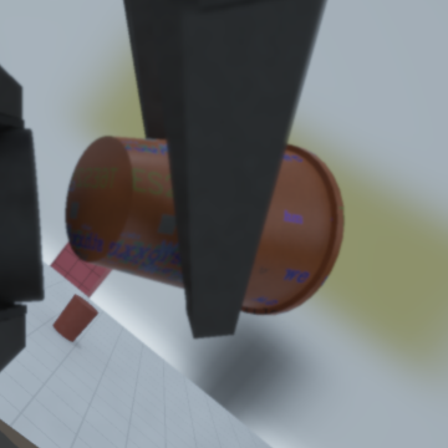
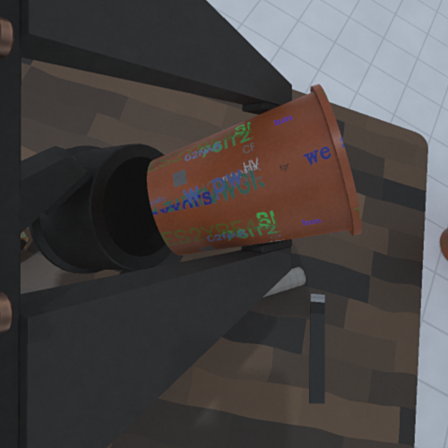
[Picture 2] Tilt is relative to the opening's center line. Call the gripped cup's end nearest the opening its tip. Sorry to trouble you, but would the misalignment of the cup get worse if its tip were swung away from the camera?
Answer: No
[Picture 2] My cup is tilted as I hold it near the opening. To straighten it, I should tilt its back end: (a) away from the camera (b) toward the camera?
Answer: b
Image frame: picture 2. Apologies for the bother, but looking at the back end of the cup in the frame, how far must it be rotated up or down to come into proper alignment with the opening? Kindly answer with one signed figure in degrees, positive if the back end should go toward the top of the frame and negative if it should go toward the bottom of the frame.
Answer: -12.8°
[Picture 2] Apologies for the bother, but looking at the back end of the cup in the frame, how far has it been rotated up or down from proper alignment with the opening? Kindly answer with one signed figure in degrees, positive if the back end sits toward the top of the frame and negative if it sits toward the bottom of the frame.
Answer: +12.8°
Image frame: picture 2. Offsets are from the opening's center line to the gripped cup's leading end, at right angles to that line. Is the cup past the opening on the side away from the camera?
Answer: No
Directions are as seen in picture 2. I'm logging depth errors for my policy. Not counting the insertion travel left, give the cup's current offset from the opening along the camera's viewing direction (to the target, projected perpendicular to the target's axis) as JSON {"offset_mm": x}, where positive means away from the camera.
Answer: {"offset_mm": -3.2}
